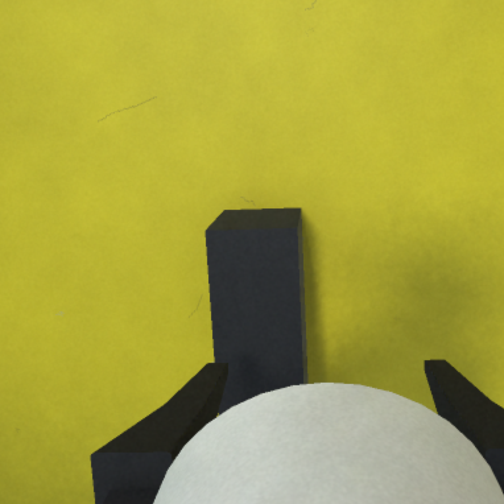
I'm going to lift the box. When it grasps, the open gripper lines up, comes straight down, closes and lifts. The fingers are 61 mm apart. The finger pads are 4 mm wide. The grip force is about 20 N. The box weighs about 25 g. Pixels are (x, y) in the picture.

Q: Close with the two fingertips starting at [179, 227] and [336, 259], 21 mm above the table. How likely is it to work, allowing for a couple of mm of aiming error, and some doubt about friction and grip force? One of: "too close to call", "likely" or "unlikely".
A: likely
